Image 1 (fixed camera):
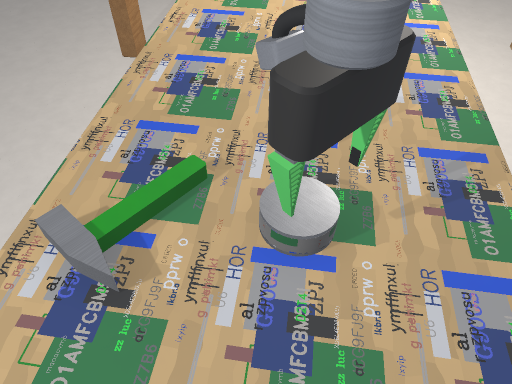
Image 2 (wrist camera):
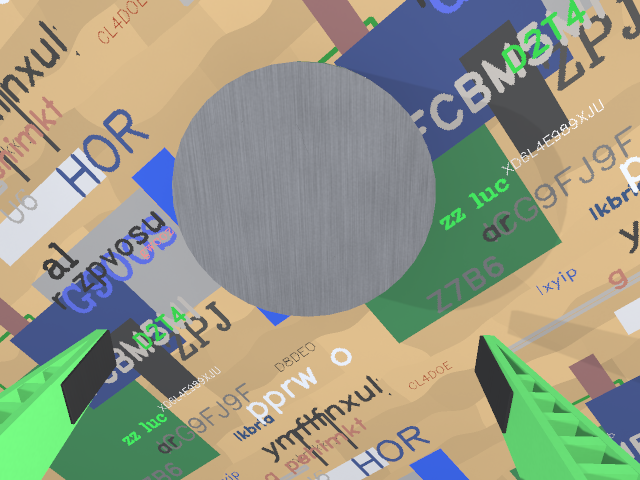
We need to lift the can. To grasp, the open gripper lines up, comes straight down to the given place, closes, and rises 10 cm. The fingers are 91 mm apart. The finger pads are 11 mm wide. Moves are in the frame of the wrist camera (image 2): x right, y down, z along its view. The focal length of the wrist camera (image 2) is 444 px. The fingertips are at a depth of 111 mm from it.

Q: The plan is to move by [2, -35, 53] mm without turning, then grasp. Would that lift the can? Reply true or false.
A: true

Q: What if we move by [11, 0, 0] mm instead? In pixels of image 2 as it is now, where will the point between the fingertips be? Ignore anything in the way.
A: [338, 350]

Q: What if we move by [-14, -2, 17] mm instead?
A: [247, 328]

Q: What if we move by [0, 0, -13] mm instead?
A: [289, 365]

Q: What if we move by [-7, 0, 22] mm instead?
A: [273, 331]

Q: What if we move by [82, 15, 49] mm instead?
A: [528, 357]

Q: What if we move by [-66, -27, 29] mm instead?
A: [90, 241]

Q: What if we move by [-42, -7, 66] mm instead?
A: [196, 292]
